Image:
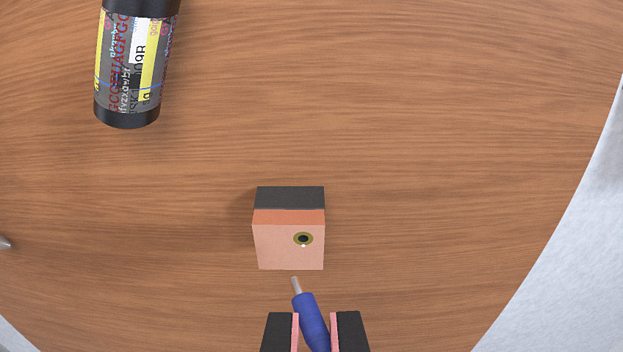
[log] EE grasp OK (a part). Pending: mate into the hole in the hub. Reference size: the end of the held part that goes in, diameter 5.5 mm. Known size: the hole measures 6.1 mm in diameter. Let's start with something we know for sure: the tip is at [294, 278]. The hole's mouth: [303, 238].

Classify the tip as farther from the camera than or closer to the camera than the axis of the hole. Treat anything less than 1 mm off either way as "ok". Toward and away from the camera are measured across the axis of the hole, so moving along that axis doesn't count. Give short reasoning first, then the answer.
Tip at [294, 278], hole at [303, 238]
Gap along the axis ≈ 45.7 mm
Pushed straight in, it lands at [297, 206]
Its miss has a component of 31.9 px closer to the camera
Scale that way ≈ 1.3 px/mm
Offset = 31.9 / 1.3 = 24.5 mm
So: closer

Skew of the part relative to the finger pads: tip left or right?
left

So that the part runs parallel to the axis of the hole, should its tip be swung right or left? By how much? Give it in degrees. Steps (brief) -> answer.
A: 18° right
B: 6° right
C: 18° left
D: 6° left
Tip at [294, 278]
30 mm back along its center line: [317, 338]
If it were straight, that would be at [293, 342]
The difference has a component of 24.7 px right
At about 2.72 px/mm, that's 24.7 / 2.72 = 9.1 mm
Its back end leans asin(9.1 / 30) = 18° that way, so its tip points left
So: A

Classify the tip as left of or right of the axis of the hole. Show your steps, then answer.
Tip at [294, 278], hole at [303, 238]
Gap along the axis ≈ 45.7 mm
Pushed straight in, it lands at [297, 206]
Its miss has a component of 6.7 px left
Scale that way ≈ 1.86 px/mm
Offset = 6.7 / 1.86 = 3.6 mm
So: left
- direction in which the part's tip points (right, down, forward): [-0.31, -0.55, 0.78]
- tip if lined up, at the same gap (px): [302, 308]
